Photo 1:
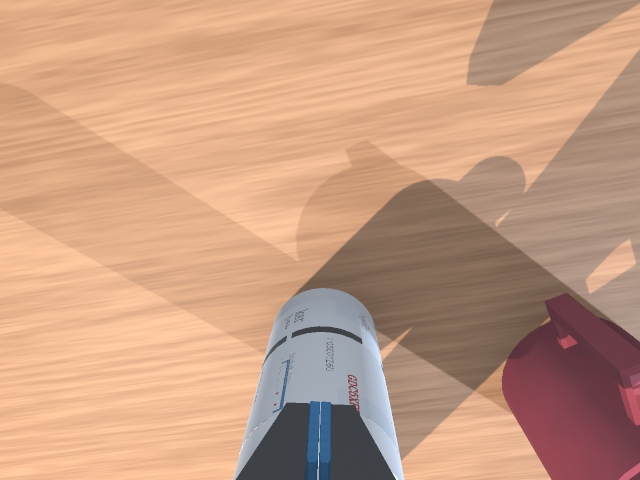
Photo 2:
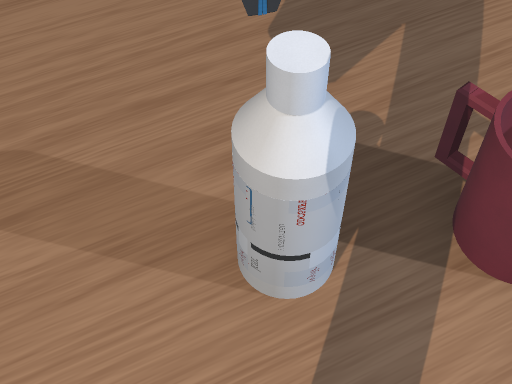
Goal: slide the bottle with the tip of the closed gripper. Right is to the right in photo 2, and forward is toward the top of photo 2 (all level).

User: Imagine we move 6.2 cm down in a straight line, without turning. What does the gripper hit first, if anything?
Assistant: Nothing
